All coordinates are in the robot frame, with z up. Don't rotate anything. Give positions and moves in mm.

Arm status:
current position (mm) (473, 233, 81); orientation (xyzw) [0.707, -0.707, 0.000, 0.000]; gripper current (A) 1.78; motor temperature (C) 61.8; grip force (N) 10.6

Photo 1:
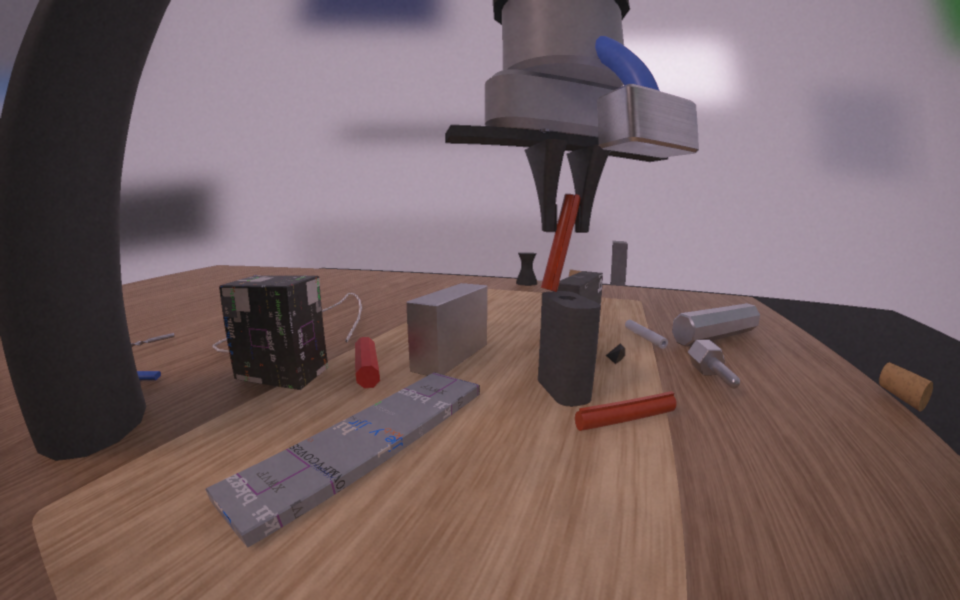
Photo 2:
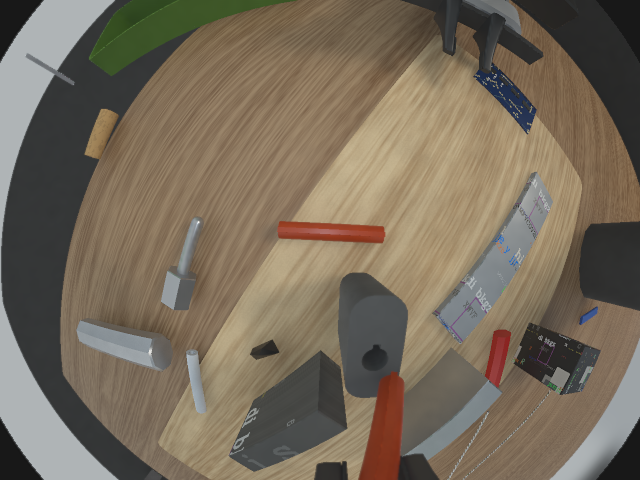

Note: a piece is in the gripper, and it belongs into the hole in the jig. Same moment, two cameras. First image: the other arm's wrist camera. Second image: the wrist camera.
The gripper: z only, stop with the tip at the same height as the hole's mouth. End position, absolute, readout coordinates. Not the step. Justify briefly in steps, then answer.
Now at (473, 233, 81)
Move by (0, 0, -2)
x: 473 + 0 = 473
y: 233 + 0 = 233
z: 81 - 2 = 79
=> (473, 233, 79)

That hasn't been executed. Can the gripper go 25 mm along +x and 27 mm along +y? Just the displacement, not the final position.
(25, 27, 0)
